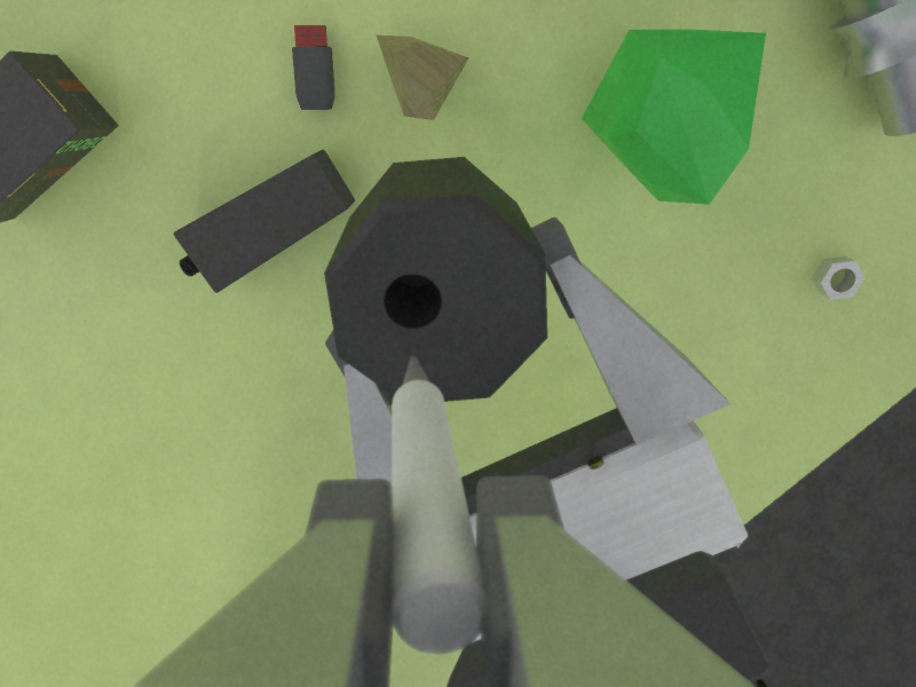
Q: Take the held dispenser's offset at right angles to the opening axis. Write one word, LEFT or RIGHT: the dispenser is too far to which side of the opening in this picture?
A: RIGHT
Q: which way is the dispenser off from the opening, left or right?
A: right
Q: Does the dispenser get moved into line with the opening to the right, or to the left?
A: left
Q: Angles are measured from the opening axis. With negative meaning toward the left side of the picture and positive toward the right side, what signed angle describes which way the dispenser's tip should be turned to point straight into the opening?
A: +2°
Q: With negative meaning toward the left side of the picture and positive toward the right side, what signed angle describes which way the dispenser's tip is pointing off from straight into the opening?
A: -2°
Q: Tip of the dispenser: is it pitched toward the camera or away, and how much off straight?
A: Away, 9°
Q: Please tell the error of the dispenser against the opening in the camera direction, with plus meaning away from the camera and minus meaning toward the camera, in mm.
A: +13.6 mm
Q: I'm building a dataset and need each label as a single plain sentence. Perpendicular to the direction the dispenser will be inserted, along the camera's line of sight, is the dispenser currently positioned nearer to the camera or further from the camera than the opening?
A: It is positioned further from the camera.
